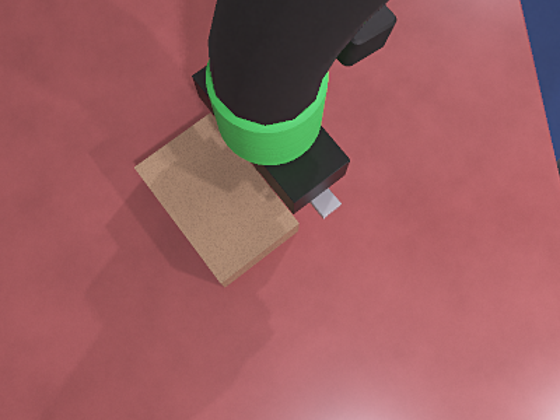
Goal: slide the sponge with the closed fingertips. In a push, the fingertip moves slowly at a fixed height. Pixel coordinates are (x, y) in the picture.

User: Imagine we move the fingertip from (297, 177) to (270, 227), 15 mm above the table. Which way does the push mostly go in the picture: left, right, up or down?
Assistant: down

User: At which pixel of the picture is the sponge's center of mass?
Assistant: (217, 199)

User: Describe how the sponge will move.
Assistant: It slides, and turns clockwise by about 25° (seen from above).
